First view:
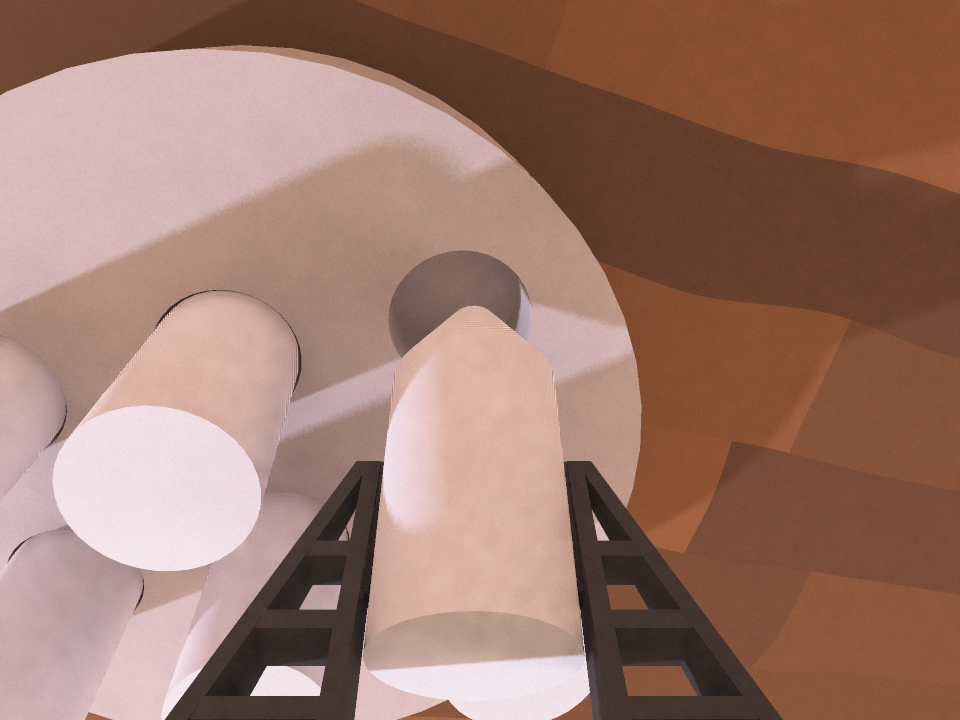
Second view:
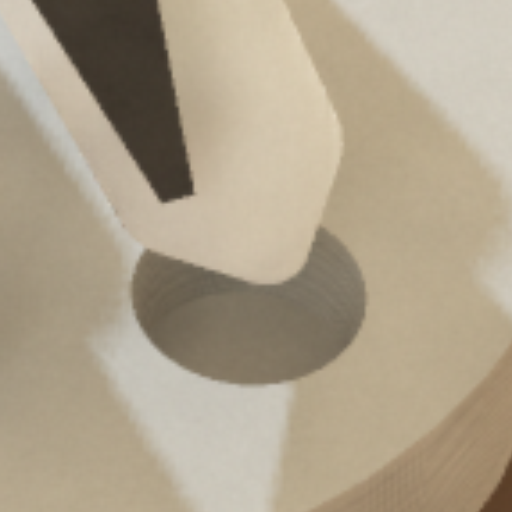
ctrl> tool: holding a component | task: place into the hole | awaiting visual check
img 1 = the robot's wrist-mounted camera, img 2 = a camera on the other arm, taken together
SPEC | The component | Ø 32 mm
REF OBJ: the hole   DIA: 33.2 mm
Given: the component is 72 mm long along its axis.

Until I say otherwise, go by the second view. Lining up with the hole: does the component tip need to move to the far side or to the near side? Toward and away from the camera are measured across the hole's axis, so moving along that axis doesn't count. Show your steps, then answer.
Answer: The second view: tip at [274, 258], hole at [247, 291]
The first view: tip at [473, 322], hole at [460, 320]
Let g be the gap along the axis, d the offset away from the second view's camera, and s the offset to the right in the second view
s ≈ 3.5 mm
In the second view it looks 4.8 mm out along the axis: 0.63 g + 0.78 d - 0.01 s = 4.8
In the first view it looks 2.6 mm across the axis (right is positive): -0.92 d + 0.4 s = 2.6
Solving: g = 9.3 mm, d = -1.3 mm
Answer: Far side

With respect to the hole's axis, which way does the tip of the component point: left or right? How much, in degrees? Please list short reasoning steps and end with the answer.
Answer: Tip at [274, 258]
30 mm back along its center line: [198, 111]
If it were straight, that would be at [283, 108]
The difference has a component of 85.5 px left
At about 7.8 px/mm, that's 85.5 / 7.8 = 11.0 mm
Its back end leans asin(11.0 / 30) = 22° that way, so its tip points right
Answer: 22° right

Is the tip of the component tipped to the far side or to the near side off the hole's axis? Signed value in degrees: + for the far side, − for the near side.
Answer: -1

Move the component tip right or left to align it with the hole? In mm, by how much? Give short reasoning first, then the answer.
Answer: Tip at [274, 258], hole at [247, 291]
Gap along the axis ≈ 9.3 mm
Pushed straight in, it lands at [272, 300]
Its miss has a component of 24.8 px right
Scale that way ≈ 7.14 px/mm
Offset = 24.8 / 7.14 = 3.5 mm
Answer: 3.5 mm left
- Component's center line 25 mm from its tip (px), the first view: [473, 410]
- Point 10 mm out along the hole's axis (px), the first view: [464, 337]
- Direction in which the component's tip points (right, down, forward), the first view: [0.00, -0.71, 0.71]
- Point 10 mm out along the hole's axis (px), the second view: [250, 246]
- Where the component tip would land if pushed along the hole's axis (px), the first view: [469, 307]

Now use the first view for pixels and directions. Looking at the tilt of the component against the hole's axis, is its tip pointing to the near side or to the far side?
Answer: Near side

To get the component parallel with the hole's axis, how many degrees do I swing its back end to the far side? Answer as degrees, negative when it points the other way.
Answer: -19
